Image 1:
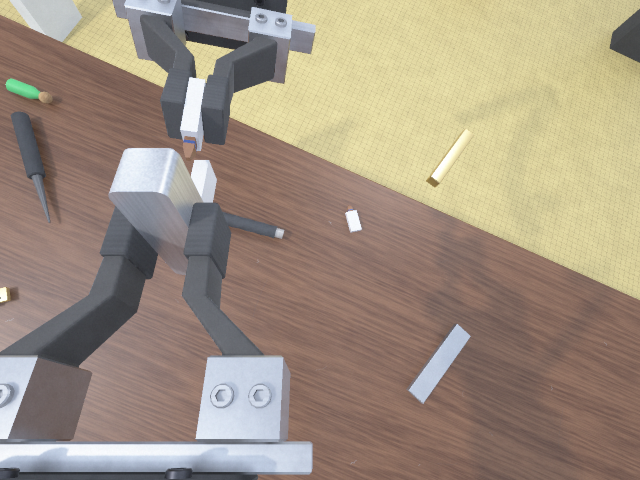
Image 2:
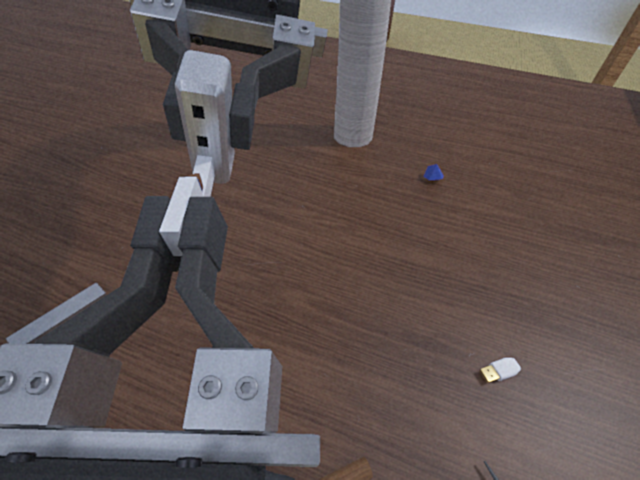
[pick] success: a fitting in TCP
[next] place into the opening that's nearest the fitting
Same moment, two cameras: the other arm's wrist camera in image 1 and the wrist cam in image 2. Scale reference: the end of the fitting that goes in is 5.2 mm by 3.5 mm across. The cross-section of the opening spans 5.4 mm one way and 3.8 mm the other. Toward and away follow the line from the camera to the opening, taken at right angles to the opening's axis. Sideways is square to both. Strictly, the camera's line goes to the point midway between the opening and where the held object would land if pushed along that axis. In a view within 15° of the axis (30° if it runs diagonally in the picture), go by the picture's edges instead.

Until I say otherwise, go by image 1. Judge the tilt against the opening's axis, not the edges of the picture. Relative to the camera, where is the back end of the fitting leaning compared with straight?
Toward the camera
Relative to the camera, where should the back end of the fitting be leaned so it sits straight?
Away from the camera
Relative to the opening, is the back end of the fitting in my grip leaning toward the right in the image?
No
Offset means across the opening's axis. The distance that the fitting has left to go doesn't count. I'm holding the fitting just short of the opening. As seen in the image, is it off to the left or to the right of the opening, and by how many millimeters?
To the left, 1.1 mm
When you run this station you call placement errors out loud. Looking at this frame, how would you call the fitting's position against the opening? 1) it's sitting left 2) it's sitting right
1
